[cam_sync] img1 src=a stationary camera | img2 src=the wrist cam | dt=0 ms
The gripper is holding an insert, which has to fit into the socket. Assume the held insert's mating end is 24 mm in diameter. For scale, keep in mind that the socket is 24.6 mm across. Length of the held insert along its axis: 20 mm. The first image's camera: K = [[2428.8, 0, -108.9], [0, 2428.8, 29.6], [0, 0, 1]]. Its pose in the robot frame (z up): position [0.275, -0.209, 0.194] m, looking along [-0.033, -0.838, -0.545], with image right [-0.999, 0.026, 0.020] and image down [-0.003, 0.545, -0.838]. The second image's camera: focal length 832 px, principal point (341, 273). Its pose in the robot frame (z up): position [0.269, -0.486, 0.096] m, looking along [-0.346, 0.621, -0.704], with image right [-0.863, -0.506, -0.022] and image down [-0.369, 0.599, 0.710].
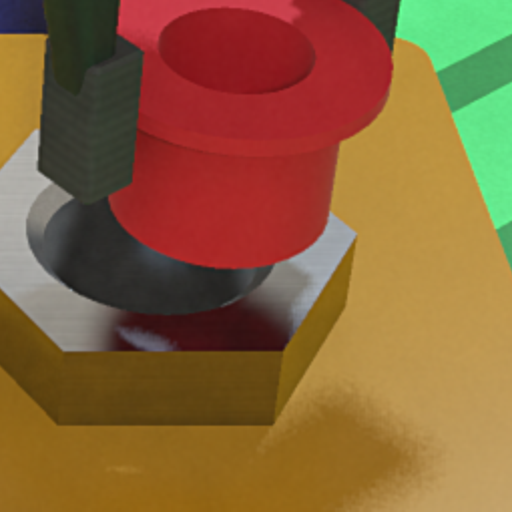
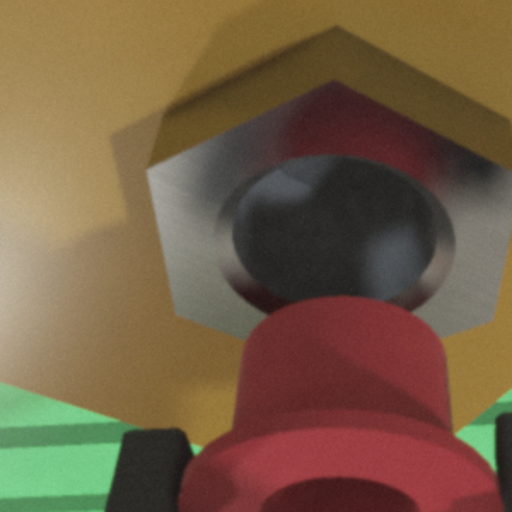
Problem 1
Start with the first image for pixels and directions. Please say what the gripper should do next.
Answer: Move the insert 6.9 mm left and 5.7 mm away from the camera. Then push it straight in.
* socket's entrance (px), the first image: (151, 233)
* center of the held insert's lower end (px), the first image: (218, 199)
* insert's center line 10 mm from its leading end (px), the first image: (227, 124)
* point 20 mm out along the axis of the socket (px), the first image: (166, 88)
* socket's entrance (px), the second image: (334, 251)
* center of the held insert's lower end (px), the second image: (343, 366)
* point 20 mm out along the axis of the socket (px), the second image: (328, 388)
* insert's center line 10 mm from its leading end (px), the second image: (342, 439)
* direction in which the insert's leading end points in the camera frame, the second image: [0.02, -0.71, 0.70]
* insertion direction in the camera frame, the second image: [0.02, -0.71, 0.70]
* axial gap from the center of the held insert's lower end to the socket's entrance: 10.1 mm
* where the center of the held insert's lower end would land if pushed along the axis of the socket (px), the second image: (345, 302)
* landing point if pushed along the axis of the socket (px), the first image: (209, 272)
